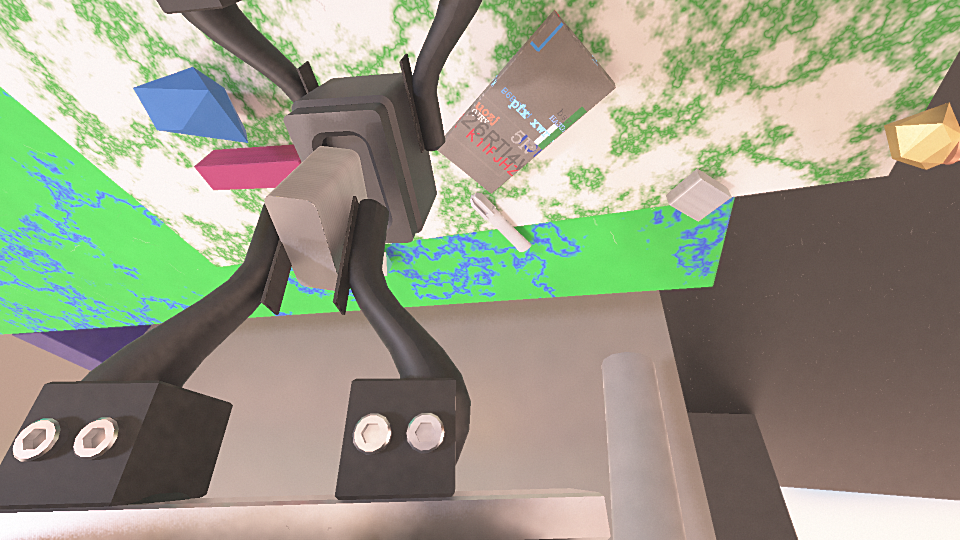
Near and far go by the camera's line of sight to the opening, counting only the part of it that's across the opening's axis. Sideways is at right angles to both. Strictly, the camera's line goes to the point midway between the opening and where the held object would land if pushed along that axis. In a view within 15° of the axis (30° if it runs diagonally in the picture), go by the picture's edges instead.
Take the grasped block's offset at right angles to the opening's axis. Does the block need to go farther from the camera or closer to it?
Farther from the camera, by 5.9 mm.
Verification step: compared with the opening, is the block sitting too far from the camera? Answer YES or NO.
NO
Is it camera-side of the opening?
Yes.
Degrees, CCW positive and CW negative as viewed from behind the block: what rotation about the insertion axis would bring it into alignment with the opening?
8.9°
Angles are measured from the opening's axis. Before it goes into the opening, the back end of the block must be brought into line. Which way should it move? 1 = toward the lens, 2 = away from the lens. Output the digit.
1
